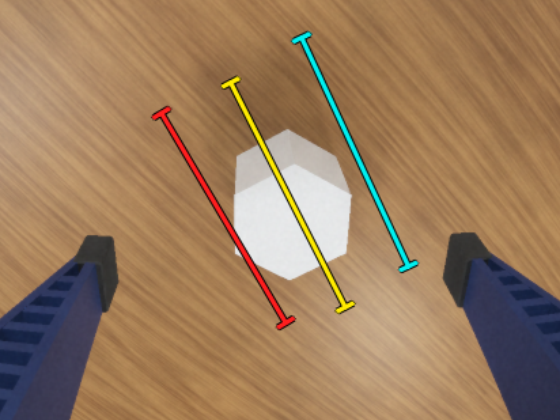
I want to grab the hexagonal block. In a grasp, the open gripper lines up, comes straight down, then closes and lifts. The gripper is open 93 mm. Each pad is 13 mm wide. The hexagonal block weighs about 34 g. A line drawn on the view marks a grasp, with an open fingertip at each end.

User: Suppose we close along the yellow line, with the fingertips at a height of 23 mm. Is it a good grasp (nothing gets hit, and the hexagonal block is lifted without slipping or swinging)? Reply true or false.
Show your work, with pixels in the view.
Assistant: Open fingertips: (230, 82) and (345, 307)
Way in: clear.
The fingers overlap it by 10 mm from their tips.
Width at the pads: 36 mm
Once gripped, the pads press on it head-on.
Weight: about 34 g
Center of mass: (288, 202), 2 mm horizontally from the middle of where it's gripped
The pads can hold that.
Answer: true
